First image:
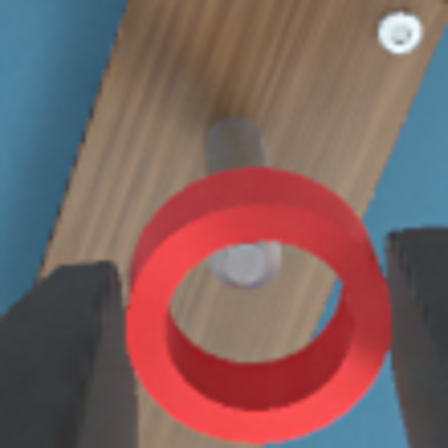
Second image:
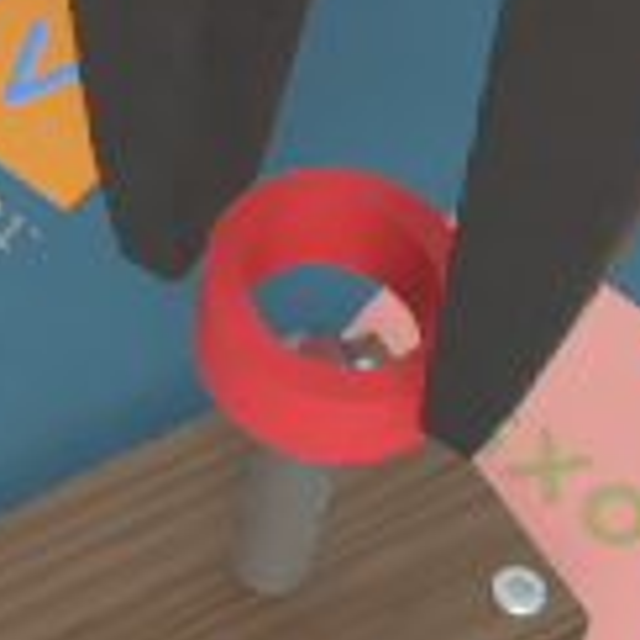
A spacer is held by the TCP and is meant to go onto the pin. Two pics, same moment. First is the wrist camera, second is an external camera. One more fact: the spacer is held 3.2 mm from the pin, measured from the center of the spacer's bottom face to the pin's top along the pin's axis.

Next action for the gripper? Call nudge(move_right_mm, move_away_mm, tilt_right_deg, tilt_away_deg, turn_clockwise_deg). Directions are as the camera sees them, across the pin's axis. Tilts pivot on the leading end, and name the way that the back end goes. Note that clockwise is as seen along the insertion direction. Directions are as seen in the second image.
nudge(-0.2, 1.1, -1, 0, 0)
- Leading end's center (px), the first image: (253, 283)
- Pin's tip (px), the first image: (245, 263)
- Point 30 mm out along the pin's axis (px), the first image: (259, 403)
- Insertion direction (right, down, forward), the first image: [-0.02, -0.43, 0.90]
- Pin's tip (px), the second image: (320, 353)
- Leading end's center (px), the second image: (325, 344)
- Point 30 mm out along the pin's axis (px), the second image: (364, 172)
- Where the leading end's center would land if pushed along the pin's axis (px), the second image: (320, 363)
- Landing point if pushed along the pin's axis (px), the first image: (252, 271)
